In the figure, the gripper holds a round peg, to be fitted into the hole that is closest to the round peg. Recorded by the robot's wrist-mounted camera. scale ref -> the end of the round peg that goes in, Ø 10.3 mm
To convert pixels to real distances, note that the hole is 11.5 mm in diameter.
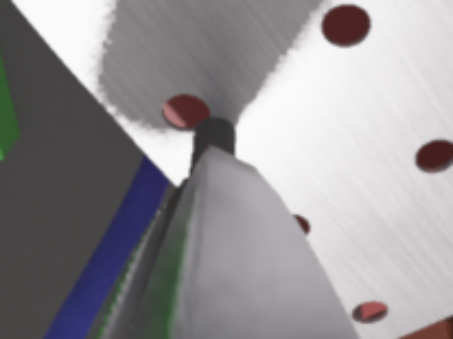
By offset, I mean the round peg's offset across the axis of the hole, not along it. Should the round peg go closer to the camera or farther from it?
Closer
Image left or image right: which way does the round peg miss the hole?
Image right
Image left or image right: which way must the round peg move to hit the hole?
Image left
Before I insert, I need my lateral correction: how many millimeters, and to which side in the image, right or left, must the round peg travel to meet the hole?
7 mm, left
